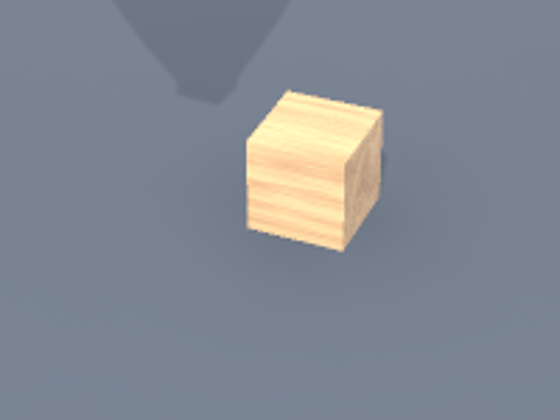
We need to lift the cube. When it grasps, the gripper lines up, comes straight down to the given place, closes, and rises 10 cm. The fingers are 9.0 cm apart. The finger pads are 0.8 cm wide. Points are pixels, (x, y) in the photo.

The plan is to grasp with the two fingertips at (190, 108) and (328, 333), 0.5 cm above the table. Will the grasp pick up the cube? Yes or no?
No
